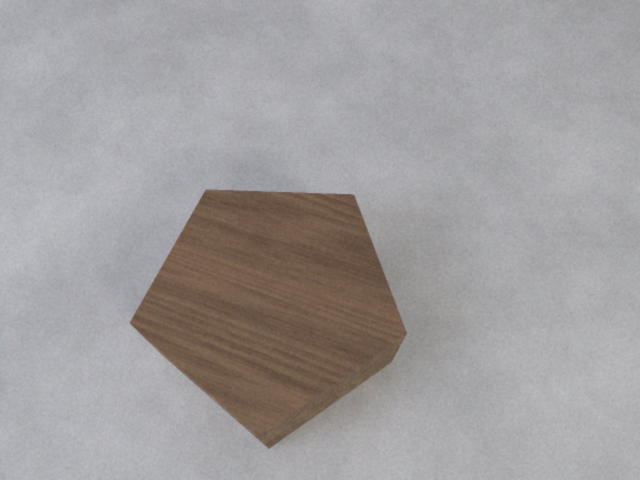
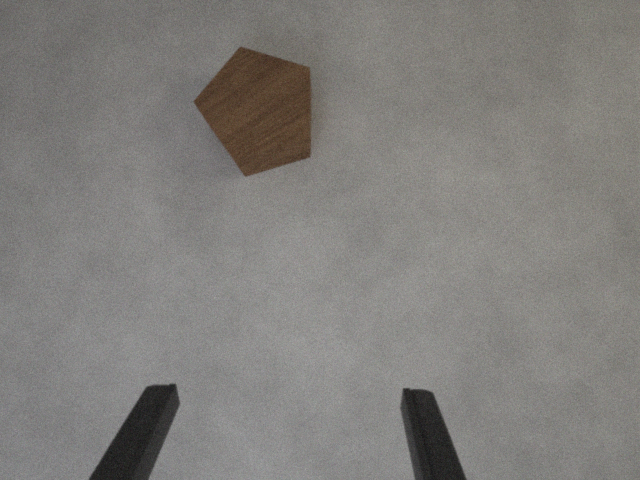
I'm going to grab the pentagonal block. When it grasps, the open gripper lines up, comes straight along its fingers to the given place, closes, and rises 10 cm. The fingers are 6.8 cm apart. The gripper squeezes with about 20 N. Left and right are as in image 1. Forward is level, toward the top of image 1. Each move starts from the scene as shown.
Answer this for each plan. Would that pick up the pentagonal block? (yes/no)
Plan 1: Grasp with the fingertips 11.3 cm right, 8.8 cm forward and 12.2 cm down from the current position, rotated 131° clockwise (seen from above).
no
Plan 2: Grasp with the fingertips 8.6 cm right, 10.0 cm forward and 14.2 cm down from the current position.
no
